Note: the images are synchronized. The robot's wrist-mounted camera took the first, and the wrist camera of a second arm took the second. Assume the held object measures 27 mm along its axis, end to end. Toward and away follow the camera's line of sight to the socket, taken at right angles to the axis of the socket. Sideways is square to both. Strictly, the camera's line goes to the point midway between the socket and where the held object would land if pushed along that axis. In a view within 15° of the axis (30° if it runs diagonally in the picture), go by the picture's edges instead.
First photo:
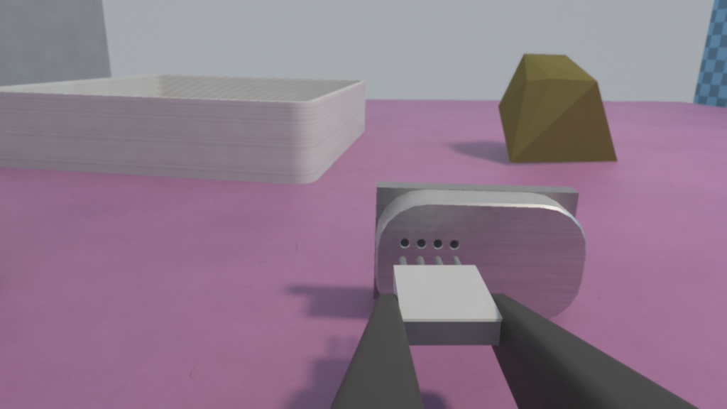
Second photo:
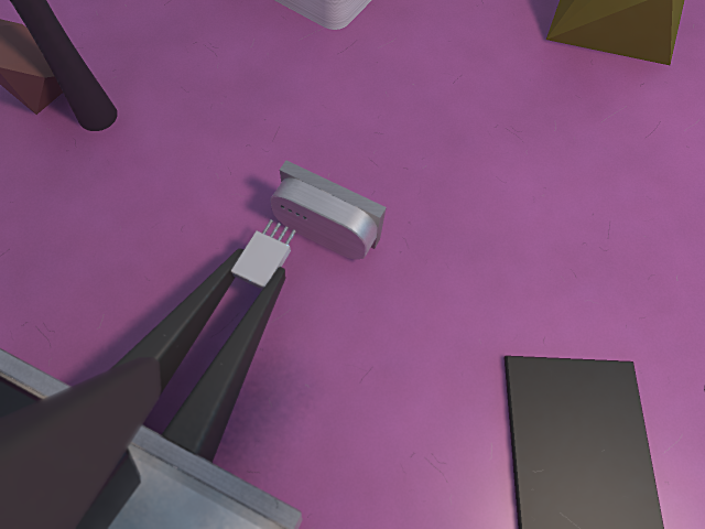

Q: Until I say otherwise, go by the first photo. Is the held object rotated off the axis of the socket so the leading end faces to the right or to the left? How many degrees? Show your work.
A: Leading end at (428,259)
20 mm back along its center line: (444,309)
If it were straight, that would be at (439,308)
The difference has a component of 4.0 px to the right
At about 6.22 px/mm, that's 4.0 / 6.22 = 0.6 mm
Its rear end leans asin(0.6 / 20) = 2° that way, so its leading end points to the left
So: left, 2°
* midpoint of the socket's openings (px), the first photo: (429,243)
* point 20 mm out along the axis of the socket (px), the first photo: (440,286)
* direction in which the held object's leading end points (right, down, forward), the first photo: [0.00, -0.30, 0.95]
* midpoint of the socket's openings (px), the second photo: (293,212)
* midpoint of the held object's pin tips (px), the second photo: (283,225)
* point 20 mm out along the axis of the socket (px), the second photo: (267,251)
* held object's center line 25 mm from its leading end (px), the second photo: (251,276)
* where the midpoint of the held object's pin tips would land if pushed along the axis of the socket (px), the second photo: (291,212)
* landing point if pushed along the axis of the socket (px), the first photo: (425,246)

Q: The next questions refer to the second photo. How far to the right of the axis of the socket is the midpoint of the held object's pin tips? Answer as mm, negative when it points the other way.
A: -0.6
